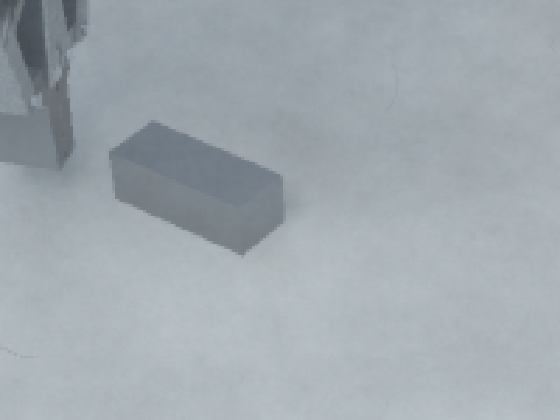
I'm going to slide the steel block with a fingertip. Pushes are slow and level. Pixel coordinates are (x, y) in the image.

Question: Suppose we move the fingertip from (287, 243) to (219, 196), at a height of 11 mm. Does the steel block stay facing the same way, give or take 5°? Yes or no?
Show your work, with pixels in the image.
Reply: In the image, it goes mostly left.
The center of mass is at (196, 186). Projected to the push's height, it's at (196, 180).
The push's line passes through the center of mass.
Pushing left, through the center of mass, slides it with almost no turn.
Answer: Yes
